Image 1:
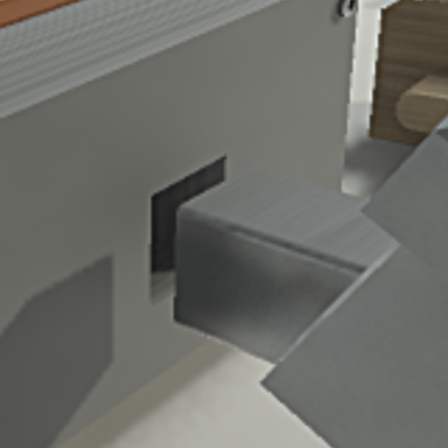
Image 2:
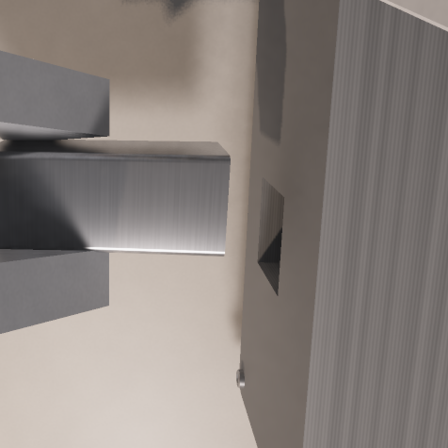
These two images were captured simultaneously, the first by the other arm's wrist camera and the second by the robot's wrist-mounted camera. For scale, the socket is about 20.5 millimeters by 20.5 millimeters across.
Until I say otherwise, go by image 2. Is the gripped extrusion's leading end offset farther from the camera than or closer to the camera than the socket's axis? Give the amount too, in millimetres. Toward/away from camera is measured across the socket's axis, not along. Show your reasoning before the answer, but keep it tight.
Image 2: tip at [220, 196], socket at [269, 233]
Image 1: tip at [215, 244], socket at [188, 230]
Let g be the gap along the axis, d the offset away from image 2's camera, and s the offset downward in image 2
s ≈ -7.6 mm
In image 2 it looks 9.6 mm out along the axis: 0.98 g + 0.22 d + 0.01 s = 9.6
In image 1 it looks 0.7 mm across the axis (down is positive): 0.68 d - 0.73 s = 0.7
Solving: g = 11.5 mm, d = -7.1 mm
So: 7.1 mm closer
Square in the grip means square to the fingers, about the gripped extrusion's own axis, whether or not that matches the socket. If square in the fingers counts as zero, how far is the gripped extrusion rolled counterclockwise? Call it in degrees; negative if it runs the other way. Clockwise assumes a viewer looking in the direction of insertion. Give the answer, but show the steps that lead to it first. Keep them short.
Across its tip, its midline runs from [217, 242] to [223, 147]
Square in the fingers, that would run from [219, 244] to [221, 147]
So it's rolled about 13° clockwise
So: -13
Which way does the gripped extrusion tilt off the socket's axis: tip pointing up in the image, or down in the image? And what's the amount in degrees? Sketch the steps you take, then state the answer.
Tip at [220, 196]
30 mm back along its center line: [75, 192]
If it were straight, that would be at [75, 194]
The difference has a component of 2.0 px up in the image
At about 4.75 px/mm, that's 2.0 / 4.75 = 0.4 mm
Its tail end leans asin(0.4 / 30) = 1° that way, so its tip points down in the image
So: 1 deg down
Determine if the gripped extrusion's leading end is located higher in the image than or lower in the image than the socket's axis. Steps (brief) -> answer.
Tip at [220, 196], socket at [269, 233]
Gap along the axis ≈ 11.4 mm
Pushed straight in, it lands at [277, 196]
Its miss has a component of 36.4 px up in the image
Scale that way ≈ 4.79 px/mm
Offset = 36.4 / 4.79 = 7.6 mm
So: higher
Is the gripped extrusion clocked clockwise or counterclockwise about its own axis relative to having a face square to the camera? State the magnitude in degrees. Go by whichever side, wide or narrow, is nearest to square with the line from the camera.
13 deg clockwise
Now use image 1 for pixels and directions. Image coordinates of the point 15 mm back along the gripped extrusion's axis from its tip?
[303, 275]
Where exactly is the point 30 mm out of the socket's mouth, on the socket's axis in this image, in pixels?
[356, 287]
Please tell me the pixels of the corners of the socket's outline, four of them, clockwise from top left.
[150, 196], [226, 154], [222, 261], [150, 308]
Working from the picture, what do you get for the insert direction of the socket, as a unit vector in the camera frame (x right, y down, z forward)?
[-0.68, -0.28, 0.68]
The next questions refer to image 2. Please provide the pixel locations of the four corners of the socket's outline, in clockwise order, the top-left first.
[262, 176], [284, 197], [277, 296], [257, 262]
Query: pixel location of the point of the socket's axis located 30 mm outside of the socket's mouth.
[129, 230]
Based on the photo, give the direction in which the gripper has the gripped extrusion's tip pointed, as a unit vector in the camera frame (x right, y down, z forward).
[0.99, 0.02, -0.10]
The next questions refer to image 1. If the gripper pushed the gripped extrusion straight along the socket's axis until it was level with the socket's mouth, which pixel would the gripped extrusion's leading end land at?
[154, 223]
